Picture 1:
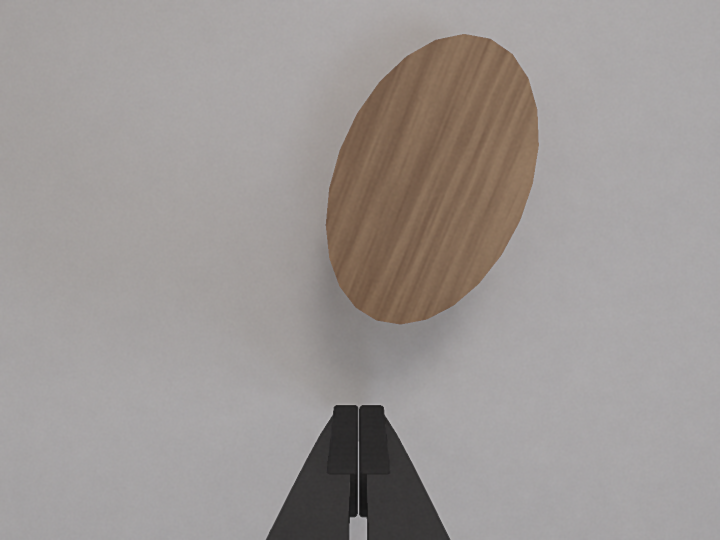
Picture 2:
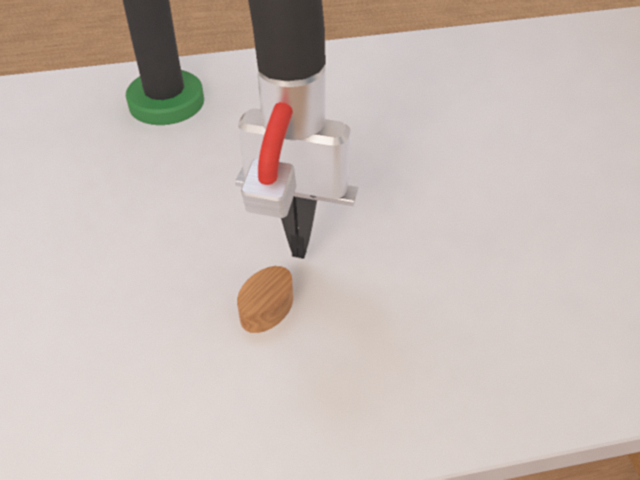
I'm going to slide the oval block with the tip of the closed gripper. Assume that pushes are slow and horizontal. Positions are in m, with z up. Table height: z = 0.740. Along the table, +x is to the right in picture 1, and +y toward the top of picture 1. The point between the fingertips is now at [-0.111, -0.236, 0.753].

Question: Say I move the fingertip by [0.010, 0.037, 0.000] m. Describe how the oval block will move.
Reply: It slides along with almost no turn.
